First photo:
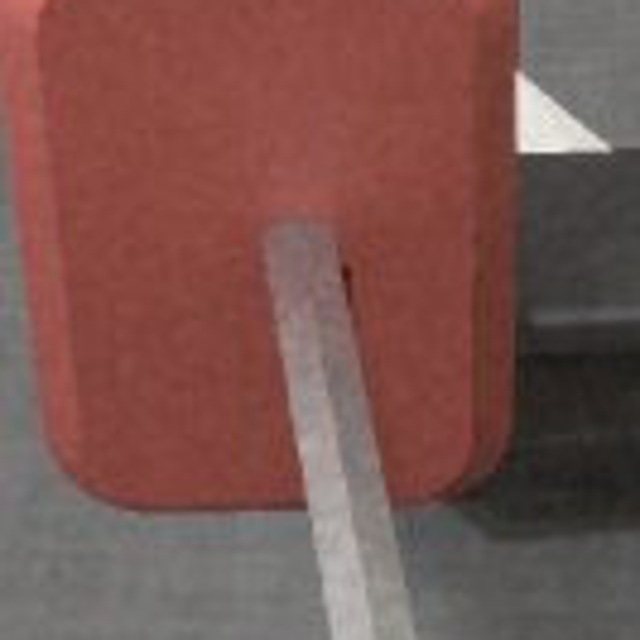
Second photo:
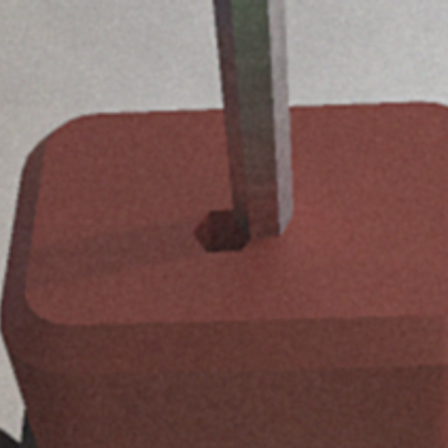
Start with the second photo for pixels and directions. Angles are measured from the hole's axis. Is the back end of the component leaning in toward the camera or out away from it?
toward
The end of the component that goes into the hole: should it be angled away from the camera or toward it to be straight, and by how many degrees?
Toward the camera, 6°
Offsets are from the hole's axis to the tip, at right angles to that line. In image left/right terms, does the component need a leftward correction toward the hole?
Yes
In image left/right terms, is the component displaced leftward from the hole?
No
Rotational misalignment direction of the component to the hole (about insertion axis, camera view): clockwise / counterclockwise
counterclockwise
